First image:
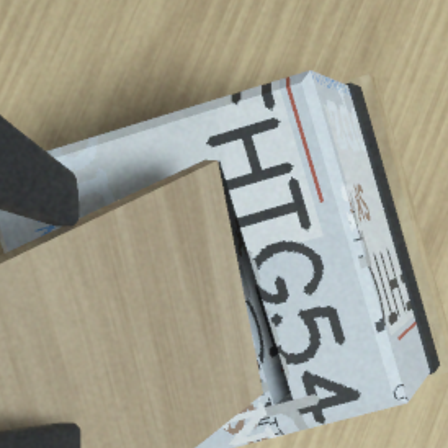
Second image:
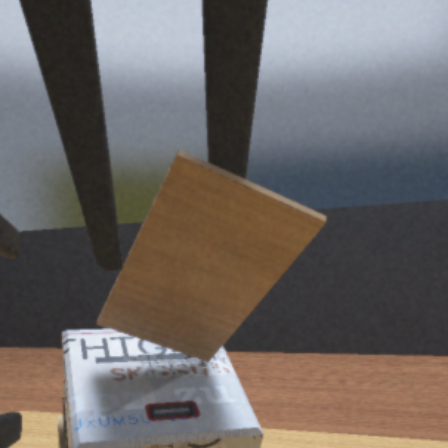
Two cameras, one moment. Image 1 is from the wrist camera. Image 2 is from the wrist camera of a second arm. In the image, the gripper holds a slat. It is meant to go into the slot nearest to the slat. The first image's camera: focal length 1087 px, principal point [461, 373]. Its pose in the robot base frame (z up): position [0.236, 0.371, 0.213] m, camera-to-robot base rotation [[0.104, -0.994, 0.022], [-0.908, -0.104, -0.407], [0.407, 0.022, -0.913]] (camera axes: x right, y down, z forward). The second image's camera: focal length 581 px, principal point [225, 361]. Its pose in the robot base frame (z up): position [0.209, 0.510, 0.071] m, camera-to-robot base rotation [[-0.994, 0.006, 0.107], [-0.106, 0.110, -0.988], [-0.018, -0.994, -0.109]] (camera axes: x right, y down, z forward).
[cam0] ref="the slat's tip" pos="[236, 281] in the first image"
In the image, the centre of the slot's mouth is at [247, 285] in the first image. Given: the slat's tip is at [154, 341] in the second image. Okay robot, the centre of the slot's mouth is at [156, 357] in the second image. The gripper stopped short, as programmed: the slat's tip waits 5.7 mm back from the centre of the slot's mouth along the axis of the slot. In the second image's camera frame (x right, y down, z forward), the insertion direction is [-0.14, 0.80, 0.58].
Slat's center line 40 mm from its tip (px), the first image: [27, 414]
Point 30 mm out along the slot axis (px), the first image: [174, 308]
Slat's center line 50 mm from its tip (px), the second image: [224, 234]
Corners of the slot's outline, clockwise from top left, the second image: [94, 357], [212, 351], [215, 357], [95, 363]
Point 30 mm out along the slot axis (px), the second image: [164, 270]
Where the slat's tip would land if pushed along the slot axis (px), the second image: [153, 356]
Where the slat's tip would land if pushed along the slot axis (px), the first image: [248, 278]
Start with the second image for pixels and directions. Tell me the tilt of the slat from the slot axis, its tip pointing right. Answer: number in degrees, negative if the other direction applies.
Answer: -16.4
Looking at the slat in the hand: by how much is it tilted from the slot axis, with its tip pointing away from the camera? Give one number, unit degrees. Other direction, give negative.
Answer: 22.1
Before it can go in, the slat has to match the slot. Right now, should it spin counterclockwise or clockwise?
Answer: counterclockwise
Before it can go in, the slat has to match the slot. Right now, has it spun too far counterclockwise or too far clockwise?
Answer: clockwise
